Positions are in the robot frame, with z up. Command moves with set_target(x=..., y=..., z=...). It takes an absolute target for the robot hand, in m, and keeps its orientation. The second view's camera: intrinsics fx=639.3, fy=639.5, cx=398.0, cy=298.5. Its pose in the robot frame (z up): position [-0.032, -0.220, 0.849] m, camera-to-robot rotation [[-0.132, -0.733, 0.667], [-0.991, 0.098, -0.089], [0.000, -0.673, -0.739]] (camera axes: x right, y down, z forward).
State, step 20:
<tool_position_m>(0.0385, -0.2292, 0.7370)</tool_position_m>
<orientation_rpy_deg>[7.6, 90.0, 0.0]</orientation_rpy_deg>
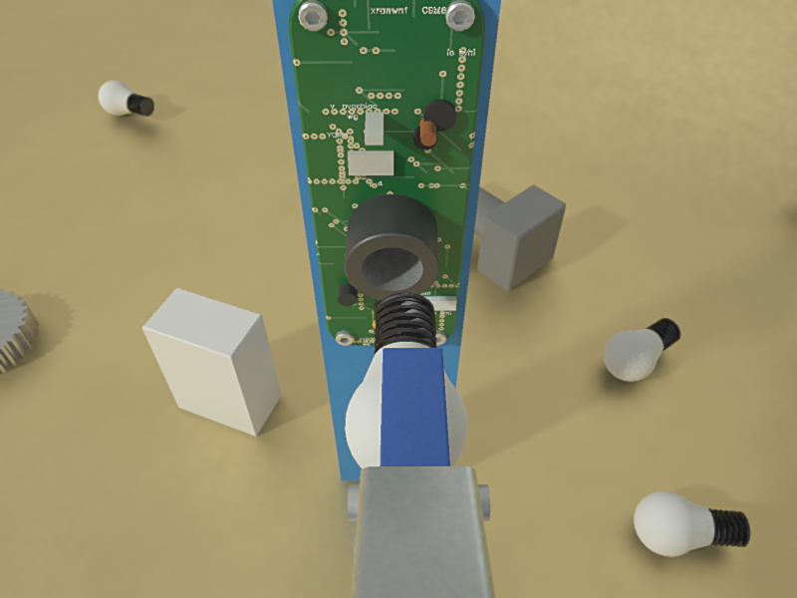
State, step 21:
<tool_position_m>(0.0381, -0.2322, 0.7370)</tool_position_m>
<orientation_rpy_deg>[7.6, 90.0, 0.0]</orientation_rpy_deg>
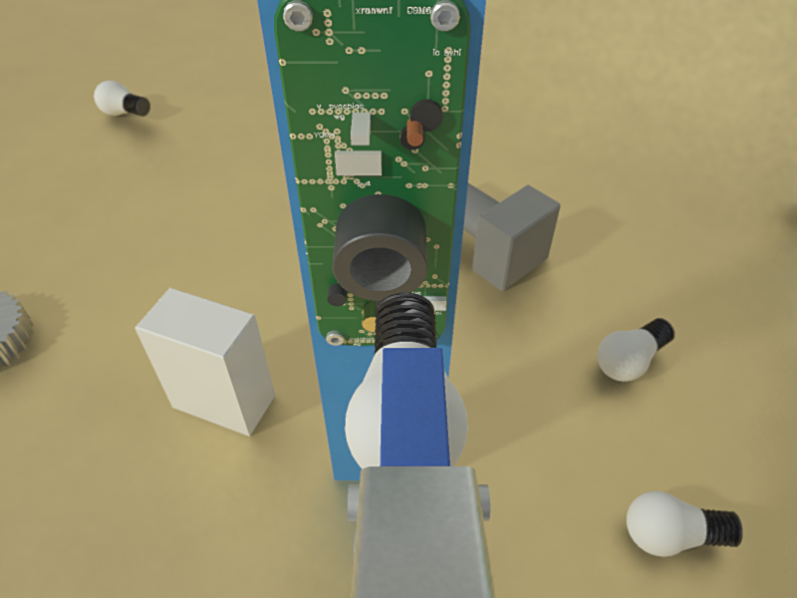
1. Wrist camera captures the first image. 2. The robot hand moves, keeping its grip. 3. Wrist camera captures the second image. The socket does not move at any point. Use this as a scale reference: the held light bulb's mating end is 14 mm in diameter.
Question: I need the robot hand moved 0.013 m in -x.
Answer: set_target(x=0.0251, y=-0.2322, z=0.7370)
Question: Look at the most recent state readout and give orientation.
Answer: [7.6, 90.0, 0.0]
